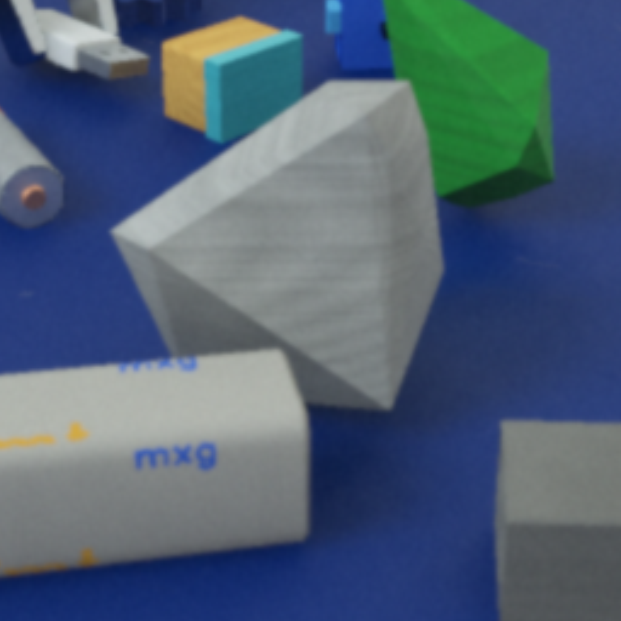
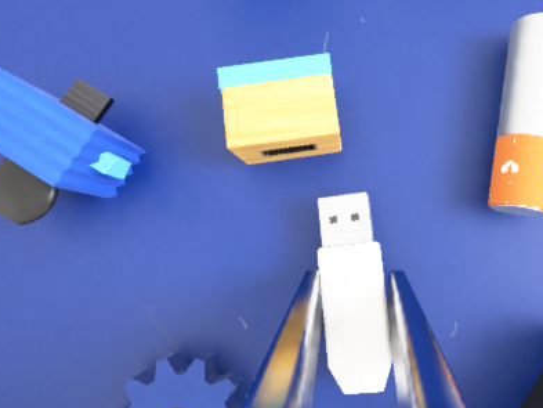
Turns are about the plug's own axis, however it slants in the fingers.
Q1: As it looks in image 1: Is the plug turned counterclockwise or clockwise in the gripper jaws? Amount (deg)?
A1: 9° clockwise
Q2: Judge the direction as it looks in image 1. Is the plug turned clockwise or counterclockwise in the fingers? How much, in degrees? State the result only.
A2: 9° clockwise
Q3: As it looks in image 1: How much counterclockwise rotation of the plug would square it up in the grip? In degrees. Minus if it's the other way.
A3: 9
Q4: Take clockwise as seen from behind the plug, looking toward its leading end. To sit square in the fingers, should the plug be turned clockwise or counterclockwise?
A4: clockwise
